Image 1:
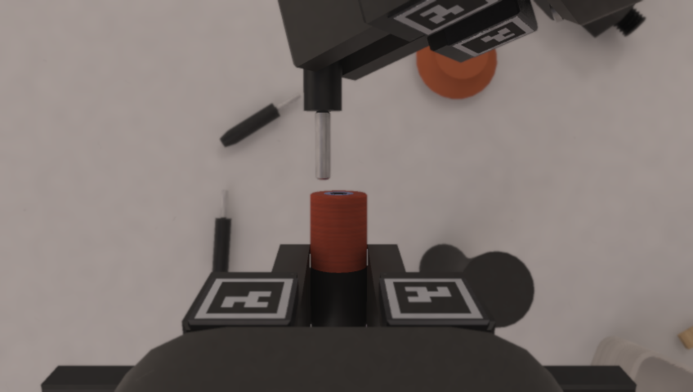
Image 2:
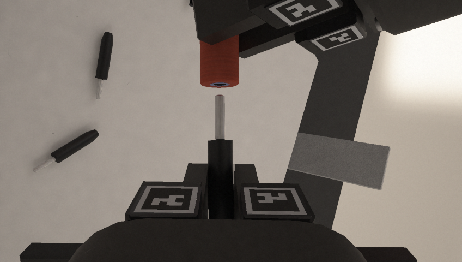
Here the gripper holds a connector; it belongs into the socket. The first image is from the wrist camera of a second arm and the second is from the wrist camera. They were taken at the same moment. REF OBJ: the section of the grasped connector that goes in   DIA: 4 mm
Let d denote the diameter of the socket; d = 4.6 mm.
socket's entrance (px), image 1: (338, 193)
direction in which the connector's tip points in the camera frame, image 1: [0.00, 0.99, 0.12]
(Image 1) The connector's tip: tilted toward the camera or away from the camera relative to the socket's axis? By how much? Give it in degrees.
0°
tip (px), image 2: (219, 95)
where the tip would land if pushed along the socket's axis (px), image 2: (219, 86)
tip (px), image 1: (323, 179)
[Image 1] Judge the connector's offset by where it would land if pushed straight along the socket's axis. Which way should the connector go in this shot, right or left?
It should go right.
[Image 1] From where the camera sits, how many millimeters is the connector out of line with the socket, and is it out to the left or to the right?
4.1 mm, to the left
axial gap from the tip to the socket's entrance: 0.0034 m
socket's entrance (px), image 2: (219, 84)
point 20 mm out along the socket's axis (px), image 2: (220, 136)
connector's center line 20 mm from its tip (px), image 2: (220, 145)
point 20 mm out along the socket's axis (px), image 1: (338, 115)
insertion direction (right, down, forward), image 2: [-0.01, -1.00, 0.05]
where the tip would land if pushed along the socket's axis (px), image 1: (323, 192)
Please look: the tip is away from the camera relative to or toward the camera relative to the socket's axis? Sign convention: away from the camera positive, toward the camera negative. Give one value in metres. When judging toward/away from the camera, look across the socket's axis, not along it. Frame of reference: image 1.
0.0030
